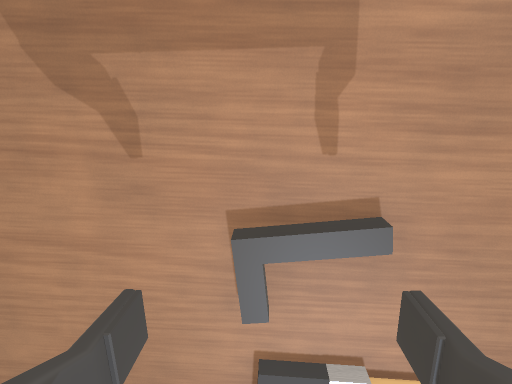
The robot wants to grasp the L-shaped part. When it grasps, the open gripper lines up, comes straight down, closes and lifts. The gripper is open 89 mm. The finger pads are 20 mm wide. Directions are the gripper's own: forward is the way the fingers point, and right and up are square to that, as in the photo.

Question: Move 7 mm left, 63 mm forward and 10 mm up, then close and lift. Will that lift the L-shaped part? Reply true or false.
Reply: false

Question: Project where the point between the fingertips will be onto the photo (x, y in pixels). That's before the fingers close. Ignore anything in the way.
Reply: (255, 222)

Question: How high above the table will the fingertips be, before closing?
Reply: 8 mm

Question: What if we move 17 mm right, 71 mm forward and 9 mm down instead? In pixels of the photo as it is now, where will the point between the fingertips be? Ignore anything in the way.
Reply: (297, 248)

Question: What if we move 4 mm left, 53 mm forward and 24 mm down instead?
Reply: (262, 286)
